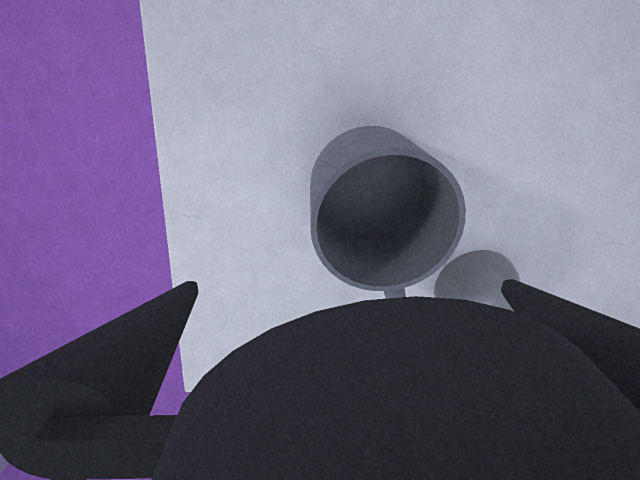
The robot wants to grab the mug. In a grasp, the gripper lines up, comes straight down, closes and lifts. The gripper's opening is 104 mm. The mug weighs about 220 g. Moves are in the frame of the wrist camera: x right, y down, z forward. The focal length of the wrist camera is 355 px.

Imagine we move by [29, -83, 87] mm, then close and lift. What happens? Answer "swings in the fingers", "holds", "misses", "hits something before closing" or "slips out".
slips out

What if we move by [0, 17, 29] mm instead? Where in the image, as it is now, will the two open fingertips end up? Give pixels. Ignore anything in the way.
[222, 319] and [466, 317]

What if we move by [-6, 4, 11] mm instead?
[192, 294] and [472, 292]
